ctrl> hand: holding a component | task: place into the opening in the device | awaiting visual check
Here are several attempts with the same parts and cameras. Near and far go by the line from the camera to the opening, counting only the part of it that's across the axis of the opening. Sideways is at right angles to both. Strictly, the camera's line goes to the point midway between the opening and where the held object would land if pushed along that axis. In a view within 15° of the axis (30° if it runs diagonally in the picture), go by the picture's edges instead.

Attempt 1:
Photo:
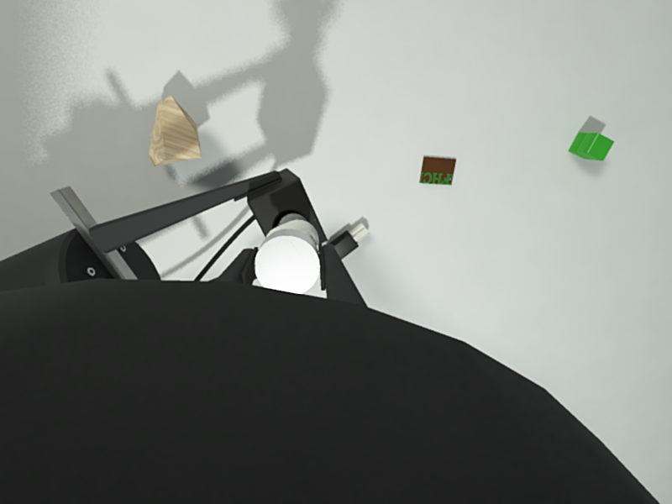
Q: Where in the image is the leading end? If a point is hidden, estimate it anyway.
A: (293, 228)

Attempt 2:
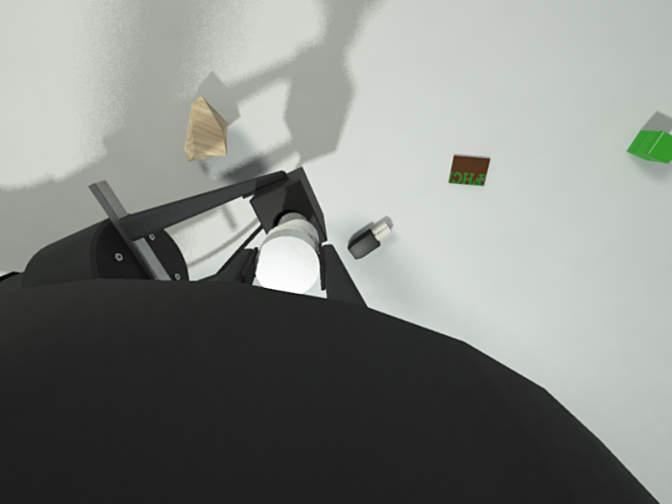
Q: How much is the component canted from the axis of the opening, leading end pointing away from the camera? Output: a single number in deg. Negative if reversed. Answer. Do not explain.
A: 0
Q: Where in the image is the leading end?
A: (293, 227)

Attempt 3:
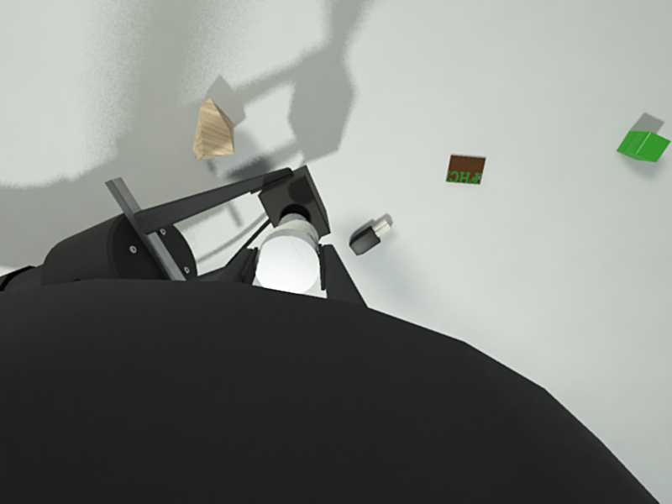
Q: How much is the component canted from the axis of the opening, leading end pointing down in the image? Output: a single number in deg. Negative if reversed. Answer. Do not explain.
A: 0
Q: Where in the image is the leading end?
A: (293, 228)

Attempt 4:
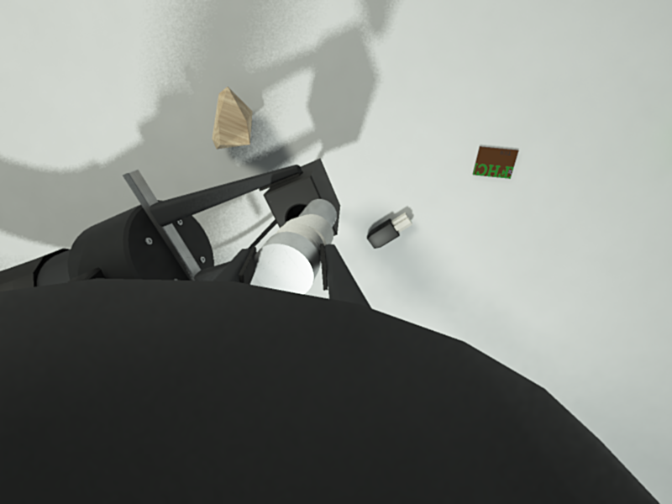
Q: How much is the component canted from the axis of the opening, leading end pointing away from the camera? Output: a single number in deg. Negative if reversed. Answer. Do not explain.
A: -11
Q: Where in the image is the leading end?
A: (321, 213)

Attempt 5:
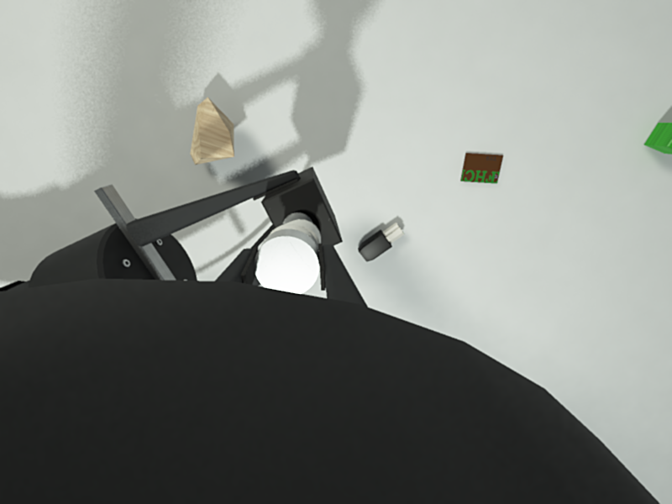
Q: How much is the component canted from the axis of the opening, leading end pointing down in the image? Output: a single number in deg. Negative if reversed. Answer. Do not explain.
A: -1
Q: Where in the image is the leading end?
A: (298, 227)
